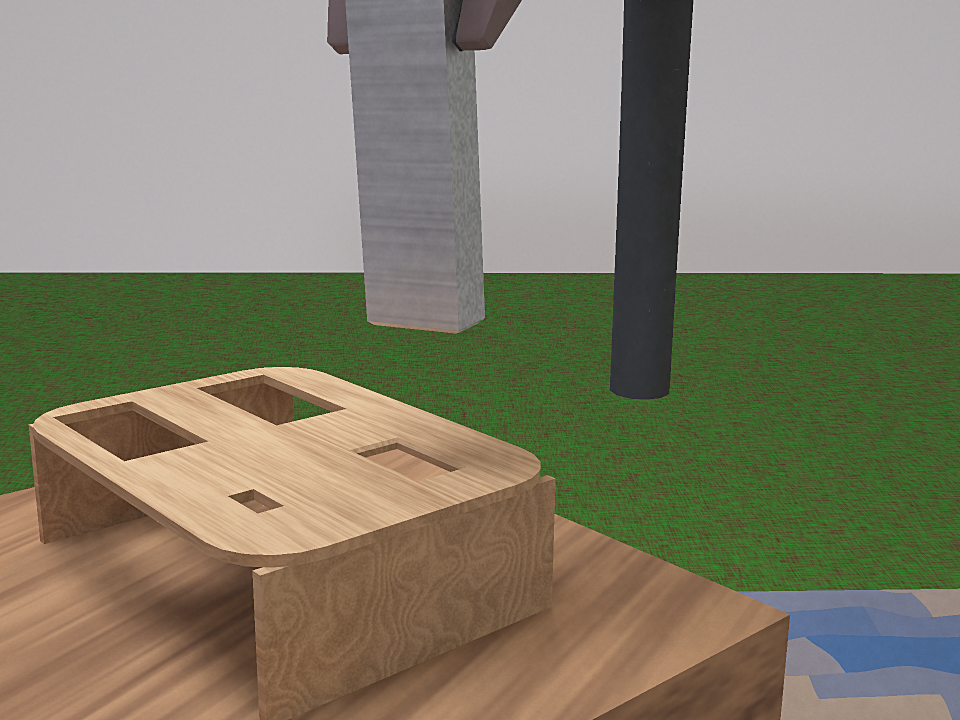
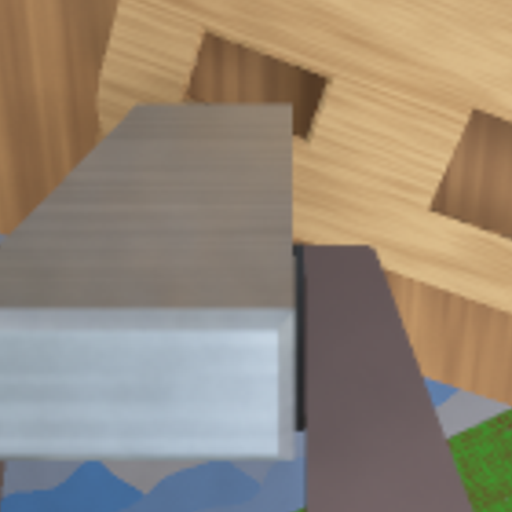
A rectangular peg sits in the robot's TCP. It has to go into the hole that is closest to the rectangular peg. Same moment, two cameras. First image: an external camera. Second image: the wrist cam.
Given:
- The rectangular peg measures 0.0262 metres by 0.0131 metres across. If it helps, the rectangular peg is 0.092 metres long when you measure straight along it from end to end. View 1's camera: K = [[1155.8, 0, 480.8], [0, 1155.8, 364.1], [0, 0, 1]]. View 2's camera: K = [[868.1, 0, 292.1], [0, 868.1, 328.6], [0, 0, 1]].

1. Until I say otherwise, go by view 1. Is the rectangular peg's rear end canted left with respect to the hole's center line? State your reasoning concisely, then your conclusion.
Tip at (426, 324)
50 mm back along its center line: (415, 118)
If it were straight, that would be at (425, 118)
The difference has a component of 10.6 px left
At about 4.24 px/mm, that's 10.6 / 4.24 = 2.5 mm
Its rear end leans asin(2.5 / 50) = 3° that way, so its tip points right
So: yes
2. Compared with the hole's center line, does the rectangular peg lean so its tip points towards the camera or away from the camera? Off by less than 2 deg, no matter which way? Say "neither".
neither
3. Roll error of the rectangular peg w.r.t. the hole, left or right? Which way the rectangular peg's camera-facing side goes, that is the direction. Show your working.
Across its tip, its midline runs from (386, 320) to (468, 328)
Matched to the hole, that would run from (397, 316) to (457, 332)
So it's rolled about 20° right
So: right
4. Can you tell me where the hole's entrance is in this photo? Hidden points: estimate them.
(407, 458)
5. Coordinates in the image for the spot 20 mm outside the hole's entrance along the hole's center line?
(407, 383)
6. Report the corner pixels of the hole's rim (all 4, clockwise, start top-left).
(354, 450), (397, 439), (462, 466), (419, 479)
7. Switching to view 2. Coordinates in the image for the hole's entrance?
(255, 88)
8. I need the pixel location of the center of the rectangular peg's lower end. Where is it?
(216, 141)
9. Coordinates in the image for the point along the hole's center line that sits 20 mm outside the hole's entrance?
(247, 108)
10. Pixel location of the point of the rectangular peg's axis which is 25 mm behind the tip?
(203, 177)
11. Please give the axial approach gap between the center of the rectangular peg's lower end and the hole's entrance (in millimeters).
35.3
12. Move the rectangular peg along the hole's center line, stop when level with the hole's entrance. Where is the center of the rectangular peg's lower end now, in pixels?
(236, 100)
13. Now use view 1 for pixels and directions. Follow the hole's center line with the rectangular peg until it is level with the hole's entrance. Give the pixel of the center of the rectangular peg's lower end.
(426, 458)
